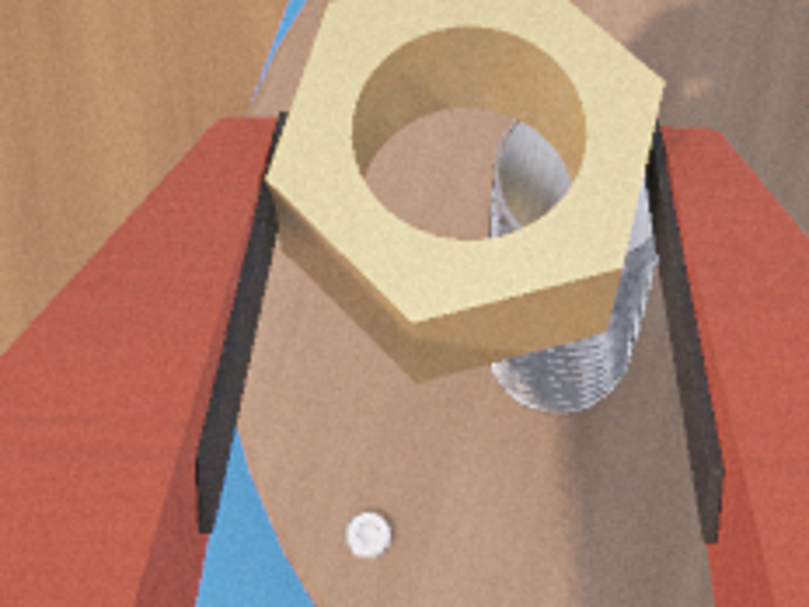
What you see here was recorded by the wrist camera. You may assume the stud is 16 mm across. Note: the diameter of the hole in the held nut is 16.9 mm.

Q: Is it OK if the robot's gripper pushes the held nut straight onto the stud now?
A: No. Shift the held nut 9.2 mm right and 7.6 mm away from the camera. Then guide it straight on.

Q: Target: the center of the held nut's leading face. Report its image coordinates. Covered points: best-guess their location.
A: (467, 205)

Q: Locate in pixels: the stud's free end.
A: (584, 174)

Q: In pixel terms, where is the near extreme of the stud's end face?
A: (578, 254)

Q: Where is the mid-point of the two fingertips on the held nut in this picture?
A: (468, 145)

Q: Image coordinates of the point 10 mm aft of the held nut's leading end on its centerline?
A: (468, 150)

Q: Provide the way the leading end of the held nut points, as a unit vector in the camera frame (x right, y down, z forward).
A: [-0.03, 0.53, 0.85]

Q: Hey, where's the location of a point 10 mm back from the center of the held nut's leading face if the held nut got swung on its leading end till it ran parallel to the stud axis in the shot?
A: (468, 150)

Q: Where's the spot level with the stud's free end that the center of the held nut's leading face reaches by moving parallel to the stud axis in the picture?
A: (466, 246)
